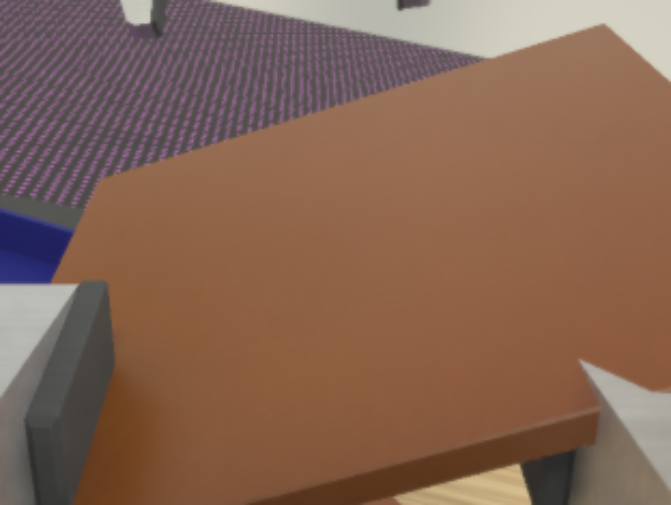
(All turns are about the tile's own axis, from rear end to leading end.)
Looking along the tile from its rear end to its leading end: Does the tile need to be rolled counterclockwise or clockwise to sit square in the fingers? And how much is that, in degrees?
Clockwise, 17 deg
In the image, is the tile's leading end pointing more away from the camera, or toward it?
Away
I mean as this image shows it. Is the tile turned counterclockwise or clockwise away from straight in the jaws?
Counterclockwise
